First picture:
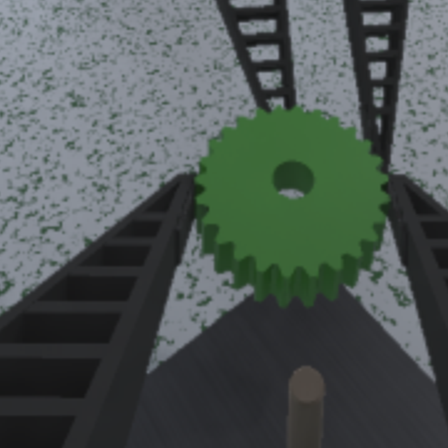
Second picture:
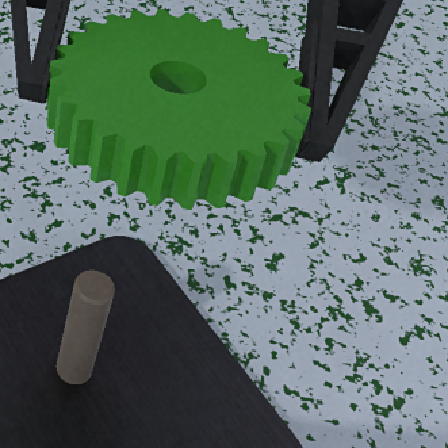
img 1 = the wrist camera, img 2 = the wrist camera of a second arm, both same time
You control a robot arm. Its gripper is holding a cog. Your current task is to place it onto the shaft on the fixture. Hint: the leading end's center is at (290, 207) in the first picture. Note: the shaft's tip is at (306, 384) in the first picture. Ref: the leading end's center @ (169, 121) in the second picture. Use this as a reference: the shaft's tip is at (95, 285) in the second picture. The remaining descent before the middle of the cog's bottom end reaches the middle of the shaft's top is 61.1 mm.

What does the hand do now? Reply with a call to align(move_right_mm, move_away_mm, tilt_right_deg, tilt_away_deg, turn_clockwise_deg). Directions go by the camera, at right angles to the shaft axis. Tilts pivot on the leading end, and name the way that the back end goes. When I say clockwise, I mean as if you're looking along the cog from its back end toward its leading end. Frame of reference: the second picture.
align(-6.0, 3.0, 4, -5, 0)
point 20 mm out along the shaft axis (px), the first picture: (308, 335)
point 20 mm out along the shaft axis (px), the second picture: (107, 234)
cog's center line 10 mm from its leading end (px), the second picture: (177, 78)
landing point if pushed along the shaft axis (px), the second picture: (116, 302)
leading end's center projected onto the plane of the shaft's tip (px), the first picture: (286, 370)
